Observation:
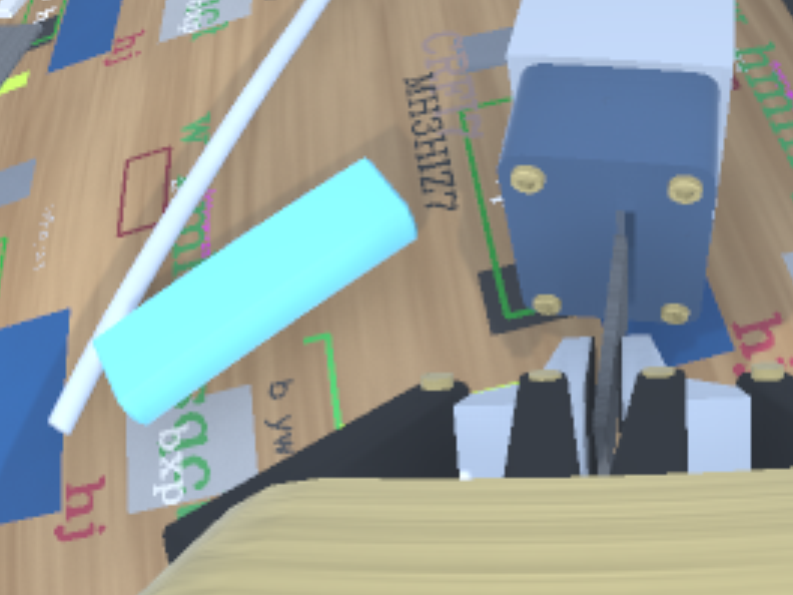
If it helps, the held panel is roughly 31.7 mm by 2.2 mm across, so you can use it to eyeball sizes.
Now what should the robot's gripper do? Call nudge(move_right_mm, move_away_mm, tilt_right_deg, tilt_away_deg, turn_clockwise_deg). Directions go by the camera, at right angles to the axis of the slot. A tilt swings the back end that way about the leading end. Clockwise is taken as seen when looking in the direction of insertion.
nudge(0.4, 0.0, 0, 0, 0)

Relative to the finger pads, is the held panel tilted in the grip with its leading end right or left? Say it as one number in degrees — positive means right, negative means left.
7

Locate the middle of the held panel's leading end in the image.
(621, 282)

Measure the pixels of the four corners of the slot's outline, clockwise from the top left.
(616, 210), (635, 211), (634, 305), (618, 304)

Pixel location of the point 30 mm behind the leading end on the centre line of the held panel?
(606, 424)

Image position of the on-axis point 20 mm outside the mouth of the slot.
(616, 351)

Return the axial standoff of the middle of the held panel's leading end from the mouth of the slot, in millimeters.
4.8 mm

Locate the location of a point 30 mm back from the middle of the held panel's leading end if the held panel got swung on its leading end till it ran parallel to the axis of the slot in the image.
(606, 424)

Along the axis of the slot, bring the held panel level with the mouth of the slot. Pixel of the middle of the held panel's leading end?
(624, 261)
